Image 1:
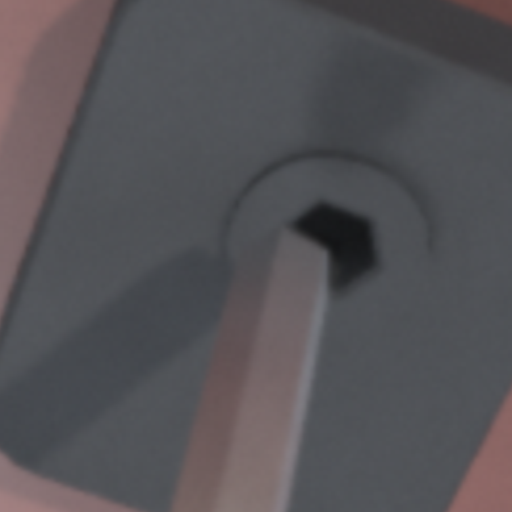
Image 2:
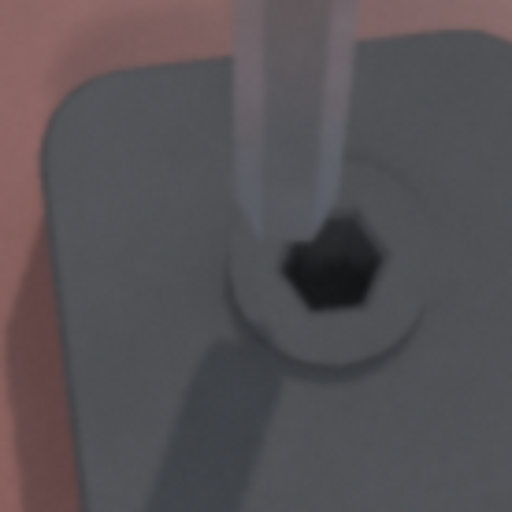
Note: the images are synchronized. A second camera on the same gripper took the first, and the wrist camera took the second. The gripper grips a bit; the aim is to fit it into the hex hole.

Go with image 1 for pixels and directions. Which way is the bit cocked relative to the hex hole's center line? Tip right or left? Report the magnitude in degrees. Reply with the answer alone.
2.6° right
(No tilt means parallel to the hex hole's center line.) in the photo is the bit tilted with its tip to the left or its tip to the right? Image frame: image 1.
right
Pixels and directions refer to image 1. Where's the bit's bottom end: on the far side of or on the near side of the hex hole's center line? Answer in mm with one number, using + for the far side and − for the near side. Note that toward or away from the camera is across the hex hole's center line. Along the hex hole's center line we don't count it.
-3
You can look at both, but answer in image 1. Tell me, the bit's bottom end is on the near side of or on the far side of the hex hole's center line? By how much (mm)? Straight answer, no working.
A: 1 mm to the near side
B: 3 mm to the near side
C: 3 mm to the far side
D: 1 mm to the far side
B
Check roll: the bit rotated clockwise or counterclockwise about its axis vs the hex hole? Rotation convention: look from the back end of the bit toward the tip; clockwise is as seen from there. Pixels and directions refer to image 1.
clockwise
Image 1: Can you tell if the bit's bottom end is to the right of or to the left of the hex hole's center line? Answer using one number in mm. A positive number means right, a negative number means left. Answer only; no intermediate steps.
-3
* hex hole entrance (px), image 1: [329, 250]
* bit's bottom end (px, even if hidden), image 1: [284, 268]
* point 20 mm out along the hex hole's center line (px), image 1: [316, 375]
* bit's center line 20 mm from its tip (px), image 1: [255, 398]
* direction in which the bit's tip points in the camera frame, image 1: [0.05, -0.60, 0.80]
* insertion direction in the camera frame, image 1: [0.01, -0.61, 0.79]
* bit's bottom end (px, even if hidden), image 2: [286, 199]
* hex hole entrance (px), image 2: [332, 261]
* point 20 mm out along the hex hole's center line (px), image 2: [355, 170]
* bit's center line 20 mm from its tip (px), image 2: [291, 95]
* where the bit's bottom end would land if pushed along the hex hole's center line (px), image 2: [279, 242]
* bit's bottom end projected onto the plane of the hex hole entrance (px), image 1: [292, 211]
